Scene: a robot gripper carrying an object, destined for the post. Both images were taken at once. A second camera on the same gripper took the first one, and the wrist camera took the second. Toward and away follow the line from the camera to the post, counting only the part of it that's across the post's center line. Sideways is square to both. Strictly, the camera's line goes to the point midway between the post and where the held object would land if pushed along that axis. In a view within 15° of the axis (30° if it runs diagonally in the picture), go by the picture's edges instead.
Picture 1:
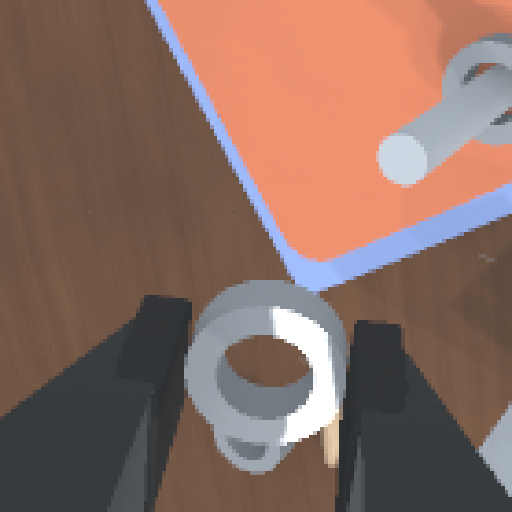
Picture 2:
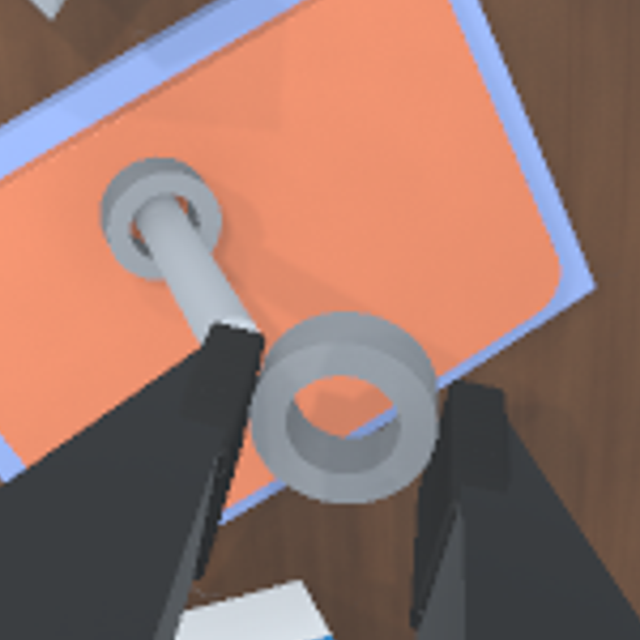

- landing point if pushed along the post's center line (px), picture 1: (391, 243)
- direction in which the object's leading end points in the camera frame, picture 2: [0.07, -0.28, 0.96]
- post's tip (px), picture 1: (402, 159)
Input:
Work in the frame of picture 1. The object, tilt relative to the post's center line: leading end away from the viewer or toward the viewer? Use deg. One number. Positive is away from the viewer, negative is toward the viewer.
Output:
19
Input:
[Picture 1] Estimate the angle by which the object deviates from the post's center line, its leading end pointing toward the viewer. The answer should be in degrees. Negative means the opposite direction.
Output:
-19
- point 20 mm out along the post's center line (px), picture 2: (274, 414)
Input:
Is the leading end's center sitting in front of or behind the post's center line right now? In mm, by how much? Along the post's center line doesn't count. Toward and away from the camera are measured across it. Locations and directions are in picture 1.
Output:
11.3 mm behind
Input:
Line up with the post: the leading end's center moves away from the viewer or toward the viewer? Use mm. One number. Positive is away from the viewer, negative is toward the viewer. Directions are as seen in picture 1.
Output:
-11.3
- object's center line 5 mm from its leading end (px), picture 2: (344, 412)
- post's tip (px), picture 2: (232, 343)
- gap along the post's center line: 39.2 mm
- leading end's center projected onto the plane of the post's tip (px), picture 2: (249, 251)
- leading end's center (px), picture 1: (270, 347)
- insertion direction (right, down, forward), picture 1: [0.49, -0.25, 0.83]
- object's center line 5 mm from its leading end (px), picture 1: (267, 366)
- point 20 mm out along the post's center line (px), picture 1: (345, 201)
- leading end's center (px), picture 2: (348, 390)
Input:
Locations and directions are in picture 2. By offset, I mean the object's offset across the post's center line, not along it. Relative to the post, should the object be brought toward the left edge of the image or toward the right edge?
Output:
It should be brought toward the left edge.
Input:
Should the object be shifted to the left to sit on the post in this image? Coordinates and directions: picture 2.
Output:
Yes
